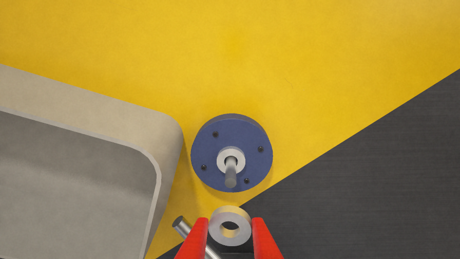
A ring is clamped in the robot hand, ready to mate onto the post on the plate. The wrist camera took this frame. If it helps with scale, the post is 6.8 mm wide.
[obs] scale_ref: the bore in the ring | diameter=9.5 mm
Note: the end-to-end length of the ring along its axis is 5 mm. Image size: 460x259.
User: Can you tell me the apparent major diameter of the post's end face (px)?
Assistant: 12 px
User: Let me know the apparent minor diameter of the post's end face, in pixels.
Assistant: 10 px
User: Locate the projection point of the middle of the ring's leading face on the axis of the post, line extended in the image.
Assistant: (229,213)
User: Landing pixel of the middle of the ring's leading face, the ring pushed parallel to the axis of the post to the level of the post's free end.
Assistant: (231,190)
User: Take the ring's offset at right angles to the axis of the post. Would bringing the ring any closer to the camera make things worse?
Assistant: No
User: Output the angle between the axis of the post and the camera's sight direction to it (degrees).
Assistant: 33.7°
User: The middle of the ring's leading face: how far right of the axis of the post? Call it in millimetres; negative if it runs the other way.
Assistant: 0.5
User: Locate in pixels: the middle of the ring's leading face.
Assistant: (230,222)
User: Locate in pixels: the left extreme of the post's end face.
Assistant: (224,183)
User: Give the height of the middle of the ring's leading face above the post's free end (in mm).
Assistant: 25.3 mm
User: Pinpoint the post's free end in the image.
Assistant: (230,183)
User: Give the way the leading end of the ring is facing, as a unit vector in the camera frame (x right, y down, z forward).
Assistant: [0.11, -0.35, 0.93]
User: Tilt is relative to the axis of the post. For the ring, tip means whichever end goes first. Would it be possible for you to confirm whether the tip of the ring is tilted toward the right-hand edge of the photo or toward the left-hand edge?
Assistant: It is tilted toward the right-hand edge.
